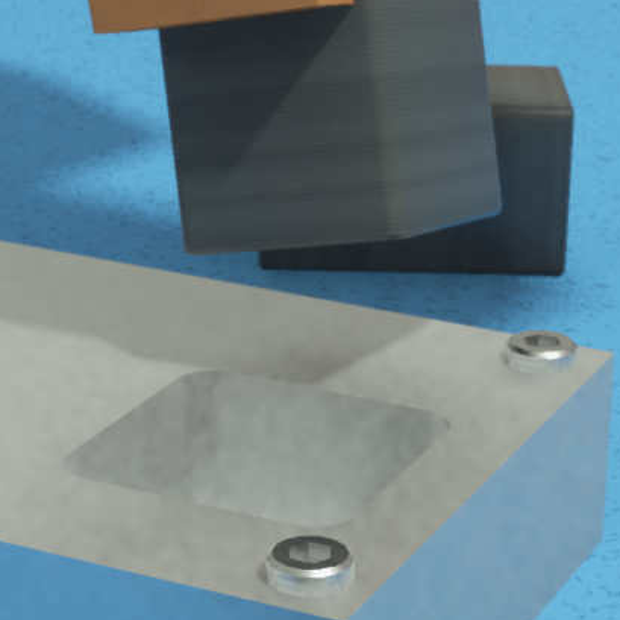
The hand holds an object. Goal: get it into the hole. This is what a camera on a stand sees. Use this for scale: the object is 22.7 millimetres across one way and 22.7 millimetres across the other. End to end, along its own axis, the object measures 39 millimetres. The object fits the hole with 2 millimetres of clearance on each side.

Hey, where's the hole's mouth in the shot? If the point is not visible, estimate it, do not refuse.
[260, 442]
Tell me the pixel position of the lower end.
[347, 234]
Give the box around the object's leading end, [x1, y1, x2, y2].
[185, 213, 501, 256]
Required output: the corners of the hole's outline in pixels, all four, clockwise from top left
[45, 469], [196, 365], [462, 417], [335, 533]
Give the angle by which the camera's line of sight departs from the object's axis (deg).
86°
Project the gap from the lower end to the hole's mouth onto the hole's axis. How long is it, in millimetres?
13 mm
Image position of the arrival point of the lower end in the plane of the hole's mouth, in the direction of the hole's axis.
[343, 362]
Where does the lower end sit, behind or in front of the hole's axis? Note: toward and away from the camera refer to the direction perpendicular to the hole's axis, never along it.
Behind
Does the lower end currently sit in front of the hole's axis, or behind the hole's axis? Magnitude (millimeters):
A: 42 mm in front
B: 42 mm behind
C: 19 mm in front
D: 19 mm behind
D
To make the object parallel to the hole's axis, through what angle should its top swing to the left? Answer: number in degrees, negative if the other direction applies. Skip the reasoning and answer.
-8
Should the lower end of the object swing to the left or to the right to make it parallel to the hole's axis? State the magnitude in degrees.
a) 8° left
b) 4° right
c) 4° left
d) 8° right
a
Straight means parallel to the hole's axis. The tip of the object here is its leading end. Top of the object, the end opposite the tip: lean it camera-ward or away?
Camera-ward
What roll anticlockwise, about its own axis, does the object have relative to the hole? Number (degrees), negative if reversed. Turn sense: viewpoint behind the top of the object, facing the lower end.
-2
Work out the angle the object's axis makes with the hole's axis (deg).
17°
